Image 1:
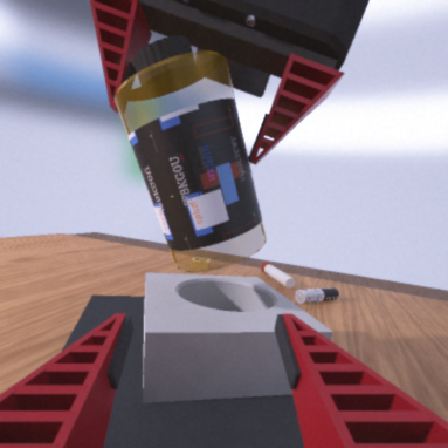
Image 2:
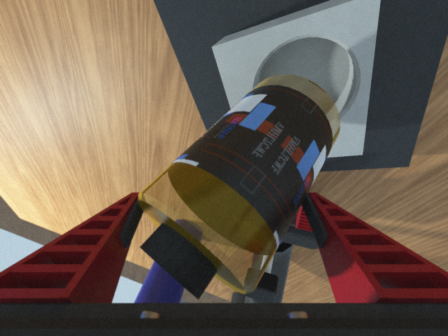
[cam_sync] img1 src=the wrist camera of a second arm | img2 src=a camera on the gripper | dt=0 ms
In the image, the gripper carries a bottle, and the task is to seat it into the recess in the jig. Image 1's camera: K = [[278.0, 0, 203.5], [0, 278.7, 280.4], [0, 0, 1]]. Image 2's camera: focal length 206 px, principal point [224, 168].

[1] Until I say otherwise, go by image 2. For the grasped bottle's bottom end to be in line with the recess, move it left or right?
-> right
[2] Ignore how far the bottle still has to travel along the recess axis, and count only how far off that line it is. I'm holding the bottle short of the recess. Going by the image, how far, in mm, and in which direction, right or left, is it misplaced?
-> 8 mm, left
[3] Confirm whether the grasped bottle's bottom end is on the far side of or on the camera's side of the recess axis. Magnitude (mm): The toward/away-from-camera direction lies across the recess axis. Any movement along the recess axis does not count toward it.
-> far side, 6 mm
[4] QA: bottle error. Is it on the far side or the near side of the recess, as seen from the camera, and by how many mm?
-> Far side, 6 mm
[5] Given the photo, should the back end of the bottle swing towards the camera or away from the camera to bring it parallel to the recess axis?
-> towards
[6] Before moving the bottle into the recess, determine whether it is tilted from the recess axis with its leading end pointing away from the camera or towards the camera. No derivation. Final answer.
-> towards
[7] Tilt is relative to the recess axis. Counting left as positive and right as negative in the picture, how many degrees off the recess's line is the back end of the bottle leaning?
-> 23°
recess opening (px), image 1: [226, 292]
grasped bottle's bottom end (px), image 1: [220, 252]
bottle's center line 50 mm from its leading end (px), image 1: [197, 175]
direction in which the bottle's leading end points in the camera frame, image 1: [0.30, 0.88, 0.37]
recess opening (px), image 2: [302, 92]
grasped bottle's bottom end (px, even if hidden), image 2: [289, 120]
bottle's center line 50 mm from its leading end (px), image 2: [249, 170]
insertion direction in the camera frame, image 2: [0.25, -0.65, 0.71]
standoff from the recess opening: 29 mm
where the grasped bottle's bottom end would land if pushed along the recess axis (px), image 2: [290, 101]
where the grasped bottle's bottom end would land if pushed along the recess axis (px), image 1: [216, 294]
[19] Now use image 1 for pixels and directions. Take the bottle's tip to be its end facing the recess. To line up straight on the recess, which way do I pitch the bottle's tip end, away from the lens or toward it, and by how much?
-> Toward the lens, 9°
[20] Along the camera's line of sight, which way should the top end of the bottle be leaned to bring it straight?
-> Away from the camera
